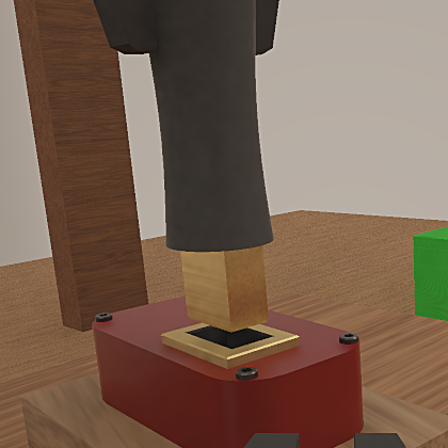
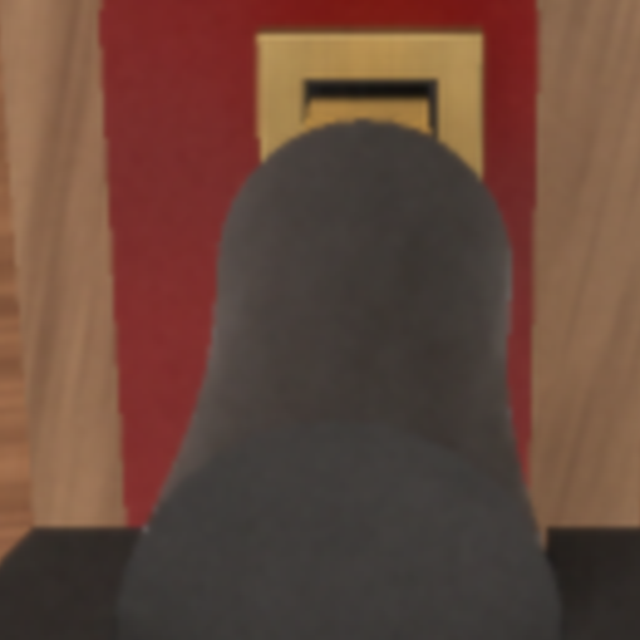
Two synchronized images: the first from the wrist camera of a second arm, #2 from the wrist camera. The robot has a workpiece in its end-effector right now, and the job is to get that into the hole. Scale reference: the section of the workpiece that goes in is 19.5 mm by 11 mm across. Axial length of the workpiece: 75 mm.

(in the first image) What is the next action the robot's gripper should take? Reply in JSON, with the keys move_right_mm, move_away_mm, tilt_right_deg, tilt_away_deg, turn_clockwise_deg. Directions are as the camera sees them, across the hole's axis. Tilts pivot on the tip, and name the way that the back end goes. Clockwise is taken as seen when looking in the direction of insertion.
{"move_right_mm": 0.0, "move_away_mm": 0.0, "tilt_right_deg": 0, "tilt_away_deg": 0, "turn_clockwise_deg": 0}
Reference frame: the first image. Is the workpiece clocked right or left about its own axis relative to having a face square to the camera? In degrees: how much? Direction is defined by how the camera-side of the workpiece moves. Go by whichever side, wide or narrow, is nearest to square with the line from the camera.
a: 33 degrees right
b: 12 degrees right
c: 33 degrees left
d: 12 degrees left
a
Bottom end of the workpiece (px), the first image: (227, 320)
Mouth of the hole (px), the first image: (228, 334)
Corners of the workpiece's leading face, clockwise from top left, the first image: (189, 318), (224, 309), (266, 322), (231, 332)
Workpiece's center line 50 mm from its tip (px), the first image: (208, 114)
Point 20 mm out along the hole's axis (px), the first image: (221, 256)
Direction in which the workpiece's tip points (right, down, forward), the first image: [0.05, 0.97, 0.24]
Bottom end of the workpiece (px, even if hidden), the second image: (370, 198)
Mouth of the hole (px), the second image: (371, 186)
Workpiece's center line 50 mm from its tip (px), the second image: (353, 440)
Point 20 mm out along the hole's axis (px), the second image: (365, 261)
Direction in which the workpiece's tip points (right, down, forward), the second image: [0.00, -0.30, 0.95]
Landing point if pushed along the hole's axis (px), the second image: (371, 186)
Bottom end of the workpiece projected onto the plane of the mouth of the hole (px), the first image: (228, 334)
